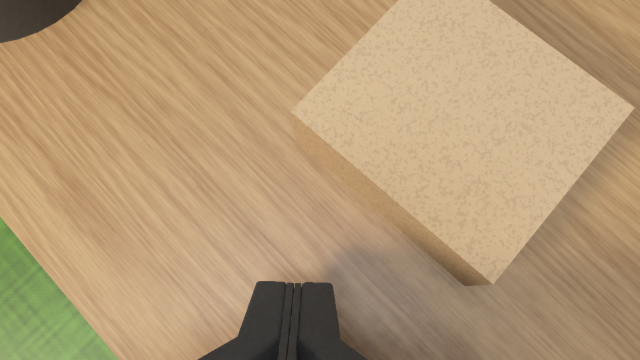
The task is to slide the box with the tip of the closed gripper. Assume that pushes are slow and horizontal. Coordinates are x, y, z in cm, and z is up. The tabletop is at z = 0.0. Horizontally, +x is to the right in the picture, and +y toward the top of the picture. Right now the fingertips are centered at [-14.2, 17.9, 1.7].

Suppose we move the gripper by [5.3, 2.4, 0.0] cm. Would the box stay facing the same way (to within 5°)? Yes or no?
No
